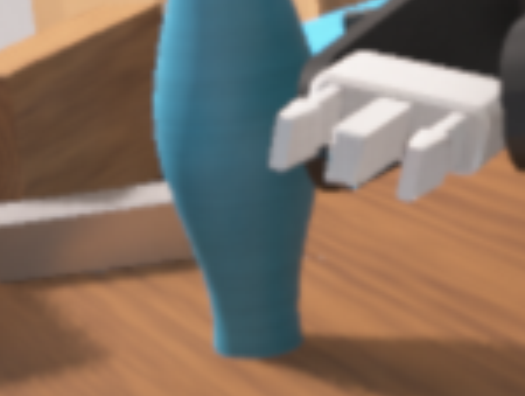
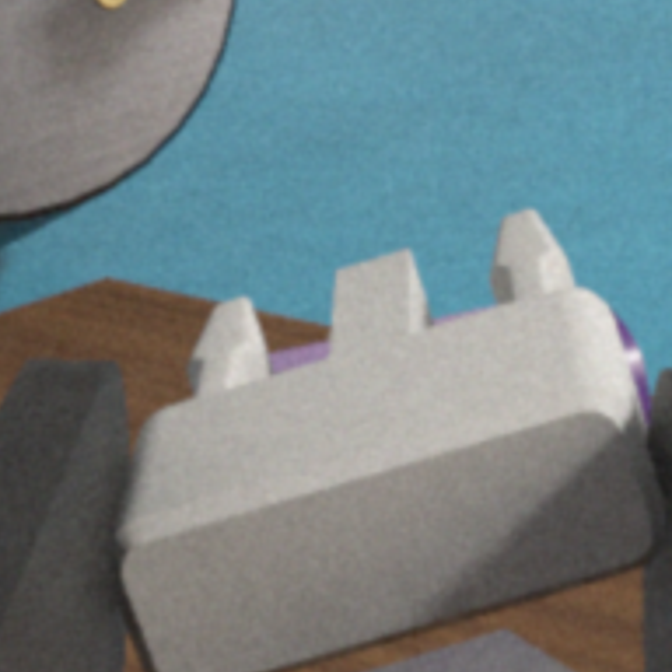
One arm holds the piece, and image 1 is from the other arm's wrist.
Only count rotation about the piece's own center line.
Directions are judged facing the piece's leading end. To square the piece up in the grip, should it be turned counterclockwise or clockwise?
Counterclockwise
